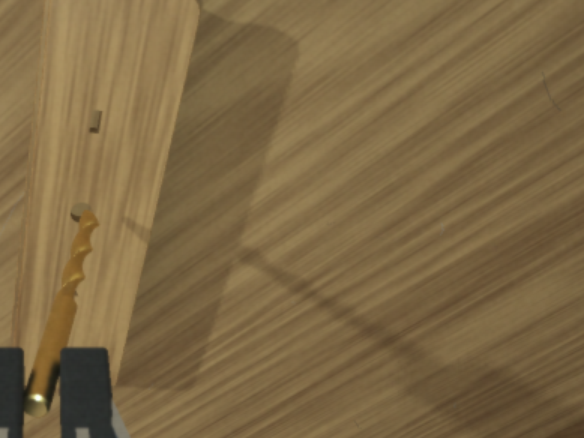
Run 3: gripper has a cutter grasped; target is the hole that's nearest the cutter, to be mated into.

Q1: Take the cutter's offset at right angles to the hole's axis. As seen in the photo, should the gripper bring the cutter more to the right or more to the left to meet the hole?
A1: It should bring it more to the left.

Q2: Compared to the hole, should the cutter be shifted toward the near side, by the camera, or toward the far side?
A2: Toward the far side, 2 mm.

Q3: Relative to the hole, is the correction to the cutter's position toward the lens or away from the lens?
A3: Away from the lens

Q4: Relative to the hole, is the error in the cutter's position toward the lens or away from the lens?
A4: Toward the lens

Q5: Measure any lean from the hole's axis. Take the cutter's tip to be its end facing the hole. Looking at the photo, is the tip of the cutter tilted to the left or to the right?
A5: To the right.

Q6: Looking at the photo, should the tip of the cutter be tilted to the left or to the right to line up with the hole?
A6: To the left.

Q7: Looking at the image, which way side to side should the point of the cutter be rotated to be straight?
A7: Left
